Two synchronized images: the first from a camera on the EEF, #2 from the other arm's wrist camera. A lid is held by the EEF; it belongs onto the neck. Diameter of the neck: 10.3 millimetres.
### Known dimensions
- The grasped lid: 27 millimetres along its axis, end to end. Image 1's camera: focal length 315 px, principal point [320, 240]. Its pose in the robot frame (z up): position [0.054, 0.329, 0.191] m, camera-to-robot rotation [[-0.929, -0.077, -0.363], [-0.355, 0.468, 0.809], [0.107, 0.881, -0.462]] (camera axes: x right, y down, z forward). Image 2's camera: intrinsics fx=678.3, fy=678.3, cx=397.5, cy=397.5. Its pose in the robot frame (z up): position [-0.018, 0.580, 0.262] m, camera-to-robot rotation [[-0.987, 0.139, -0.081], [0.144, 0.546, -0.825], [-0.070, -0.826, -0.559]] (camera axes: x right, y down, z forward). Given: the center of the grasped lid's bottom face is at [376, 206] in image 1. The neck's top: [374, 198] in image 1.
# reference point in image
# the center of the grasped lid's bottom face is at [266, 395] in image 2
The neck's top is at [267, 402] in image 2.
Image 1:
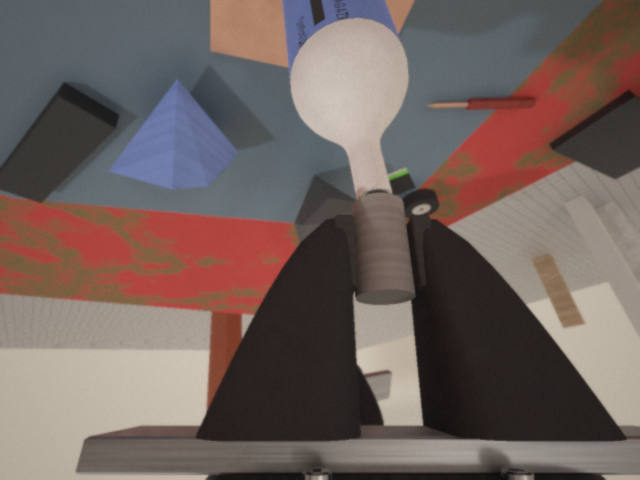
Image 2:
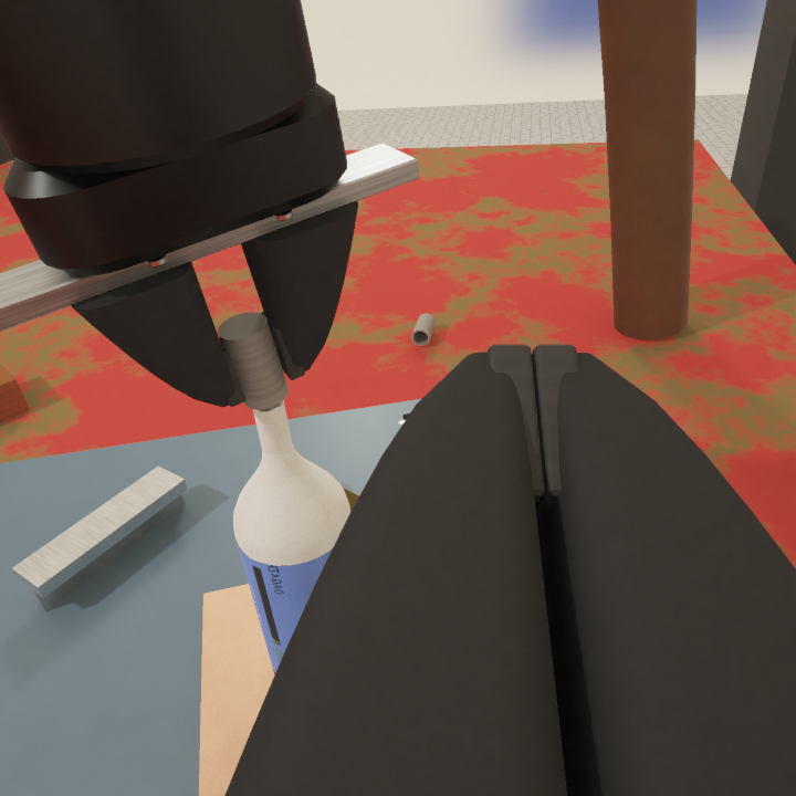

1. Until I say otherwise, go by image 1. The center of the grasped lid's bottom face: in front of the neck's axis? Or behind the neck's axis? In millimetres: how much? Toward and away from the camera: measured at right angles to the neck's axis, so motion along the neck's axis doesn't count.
0.0 mm
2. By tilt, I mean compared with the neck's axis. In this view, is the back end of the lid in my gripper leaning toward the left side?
Yes
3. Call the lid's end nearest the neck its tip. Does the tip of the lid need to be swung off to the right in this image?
No.
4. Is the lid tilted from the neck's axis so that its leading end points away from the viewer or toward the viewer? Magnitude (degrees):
0 degrees
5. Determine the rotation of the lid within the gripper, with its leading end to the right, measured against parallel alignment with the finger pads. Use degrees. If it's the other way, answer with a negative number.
0
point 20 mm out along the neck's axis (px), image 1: [388, 260]
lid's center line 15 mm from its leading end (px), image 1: [381, 254]
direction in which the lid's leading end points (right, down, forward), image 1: [0.00, -0.90, 0.43]
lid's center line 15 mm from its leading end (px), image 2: [253, 358]
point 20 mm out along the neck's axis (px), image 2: [256, 349]
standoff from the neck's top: 2.9 mm
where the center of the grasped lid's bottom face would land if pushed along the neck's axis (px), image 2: [267, 402]
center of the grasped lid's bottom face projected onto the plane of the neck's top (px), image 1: [374, 198]
